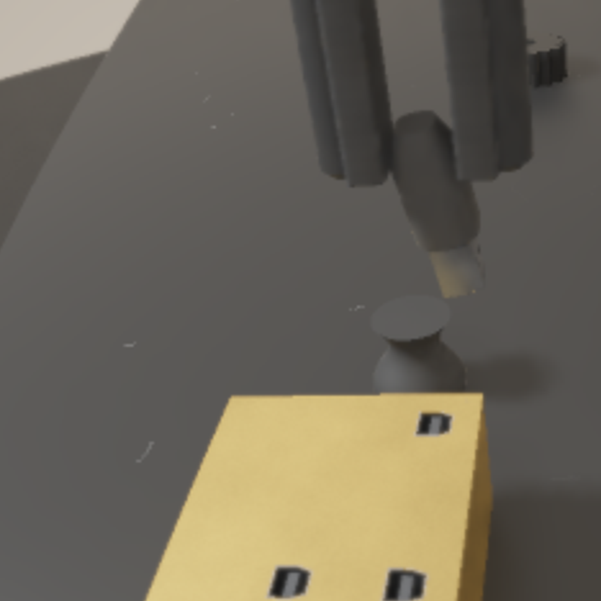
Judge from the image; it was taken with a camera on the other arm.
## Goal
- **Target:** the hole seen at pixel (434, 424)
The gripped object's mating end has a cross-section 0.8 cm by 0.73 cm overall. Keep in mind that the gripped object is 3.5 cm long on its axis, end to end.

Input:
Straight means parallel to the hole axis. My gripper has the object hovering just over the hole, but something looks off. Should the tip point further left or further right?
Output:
Further left.

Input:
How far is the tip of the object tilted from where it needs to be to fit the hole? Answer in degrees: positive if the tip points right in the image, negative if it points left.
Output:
+9.4°

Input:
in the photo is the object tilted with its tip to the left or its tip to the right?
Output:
right

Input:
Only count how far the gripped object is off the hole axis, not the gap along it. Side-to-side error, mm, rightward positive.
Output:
9.8 mm

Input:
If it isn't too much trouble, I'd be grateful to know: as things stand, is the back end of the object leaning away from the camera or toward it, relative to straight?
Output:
Toward

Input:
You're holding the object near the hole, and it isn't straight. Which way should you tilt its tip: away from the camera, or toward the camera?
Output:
toward

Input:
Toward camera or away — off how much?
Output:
17.9 mm toward the camera.

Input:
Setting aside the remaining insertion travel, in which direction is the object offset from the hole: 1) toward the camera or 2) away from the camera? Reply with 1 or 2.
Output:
1

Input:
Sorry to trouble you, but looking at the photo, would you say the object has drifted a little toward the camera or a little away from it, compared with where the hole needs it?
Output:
toward
